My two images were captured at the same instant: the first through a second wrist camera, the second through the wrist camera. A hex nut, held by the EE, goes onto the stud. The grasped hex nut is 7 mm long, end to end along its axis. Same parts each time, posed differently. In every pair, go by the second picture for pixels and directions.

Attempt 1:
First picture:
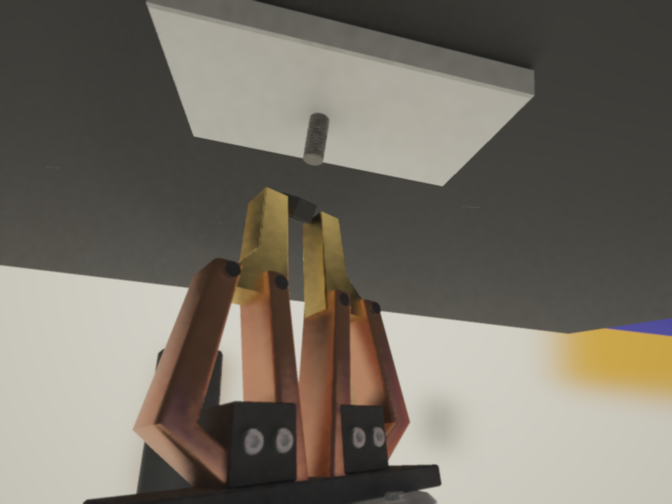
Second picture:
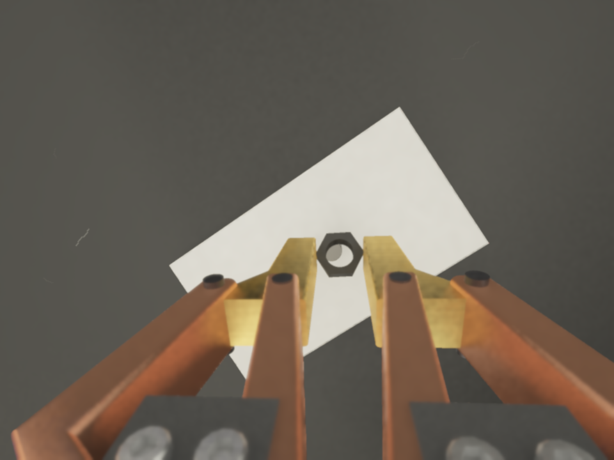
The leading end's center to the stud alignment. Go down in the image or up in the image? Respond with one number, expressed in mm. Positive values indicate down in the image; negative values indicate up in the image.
0
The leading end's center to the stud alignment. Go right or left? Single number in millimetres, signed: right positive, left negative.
-3

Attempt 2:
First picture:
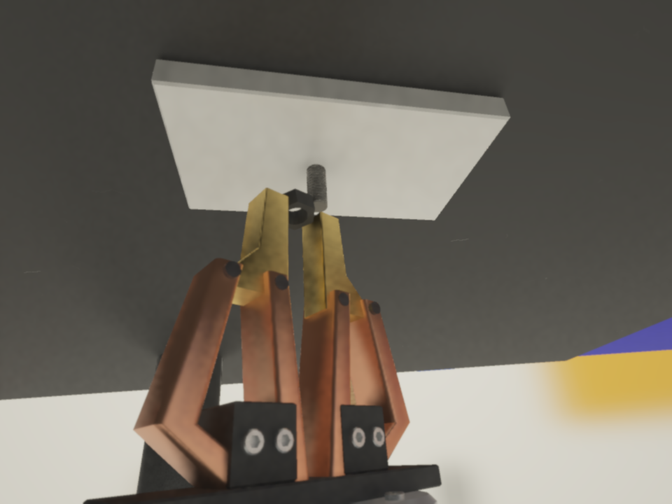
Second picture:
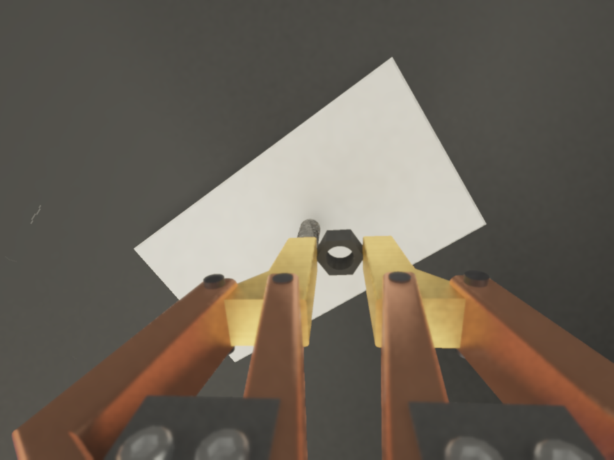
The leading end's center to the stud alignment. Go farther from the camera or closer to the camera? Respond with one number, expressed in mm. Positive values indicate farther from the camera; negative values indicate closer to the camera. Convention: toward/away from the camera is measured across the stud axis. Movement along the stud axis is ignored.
+2
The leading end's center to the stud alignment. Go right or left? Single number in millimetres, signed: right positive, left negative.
-11

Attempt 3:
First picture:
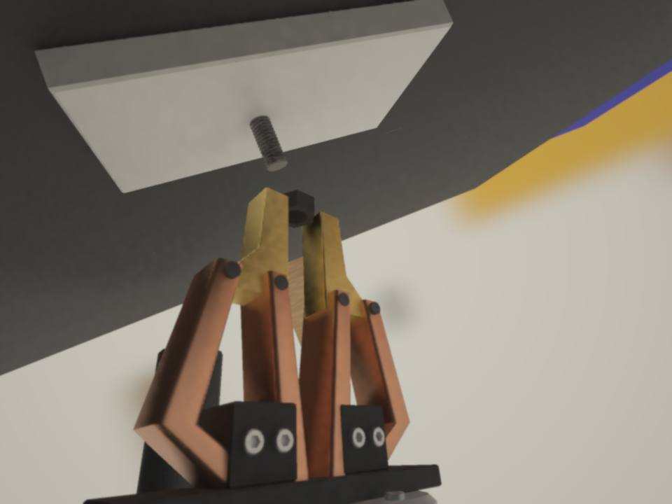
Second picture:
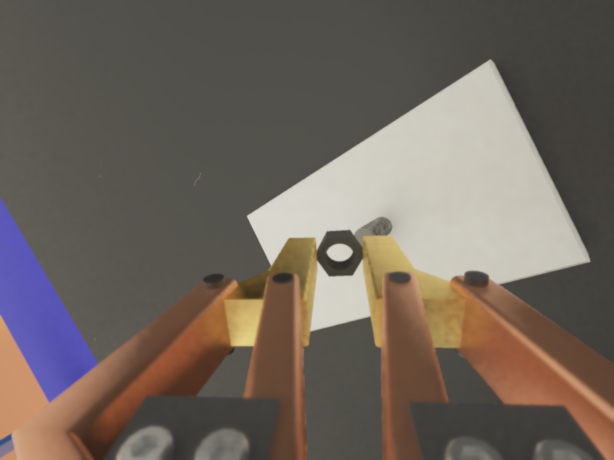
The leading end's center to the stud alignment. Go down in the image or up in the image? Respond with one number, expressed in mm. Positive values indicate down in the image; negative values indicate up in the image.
0
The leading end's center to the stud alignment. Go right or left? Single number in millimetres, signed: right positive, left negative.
+2

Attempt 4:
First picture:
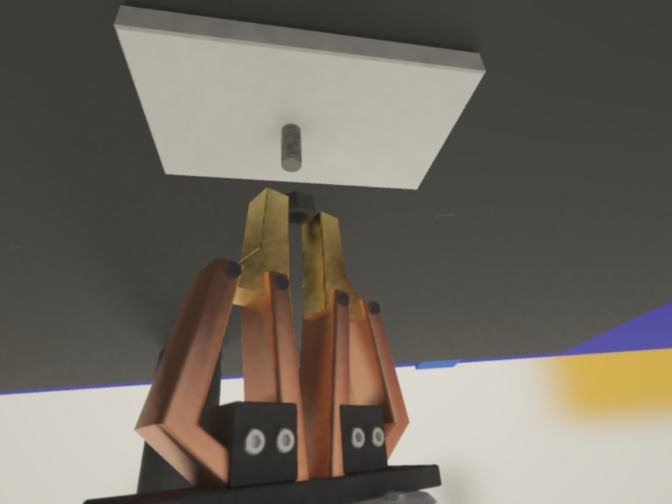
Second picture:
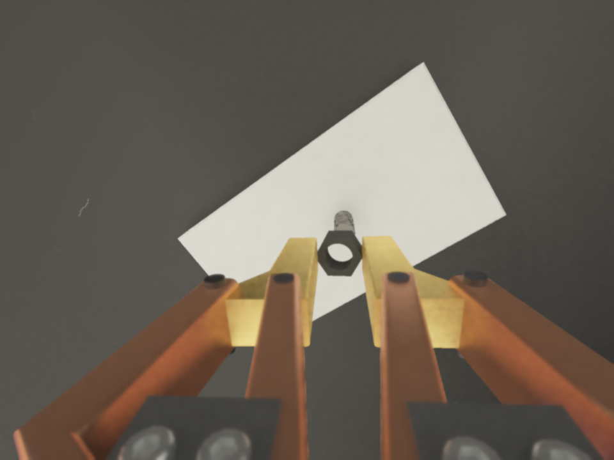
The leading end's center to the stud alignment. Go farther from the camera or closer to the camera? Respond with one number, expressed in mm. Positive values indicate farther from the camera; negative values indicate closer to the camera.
0
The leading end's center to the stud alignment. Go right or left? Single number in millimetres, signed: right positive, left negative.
+1
